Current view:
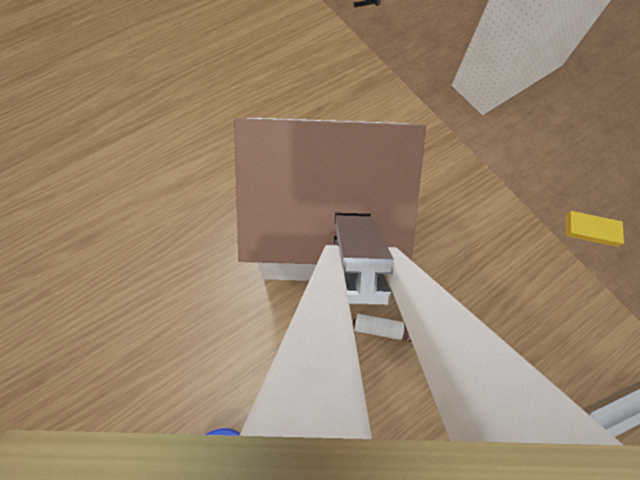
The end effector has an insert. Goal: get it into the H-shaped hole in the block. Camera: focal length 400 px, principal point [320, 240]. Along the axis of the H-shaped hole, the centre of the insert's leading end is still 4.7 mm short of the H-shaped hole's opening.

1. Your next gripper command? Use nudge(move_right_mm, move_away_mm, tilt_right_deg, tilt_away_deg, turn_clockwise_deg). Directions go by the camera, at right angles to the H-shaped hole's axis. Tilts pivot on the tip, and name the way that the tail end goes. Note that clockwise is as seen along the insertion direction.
nudge(0.0, 0.0, 0, 0, 0)
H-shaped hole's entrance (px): [352, 230]
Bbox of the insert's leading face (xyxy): [336, 217, 369, 247]
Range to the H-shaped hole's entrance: 22.6 cm
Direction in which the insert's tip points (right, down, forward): [0.00, -0.29, 0.96]
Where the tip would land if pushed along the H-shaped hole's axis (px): [352, 230]
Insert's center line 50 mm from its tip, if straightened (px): [361, 264]
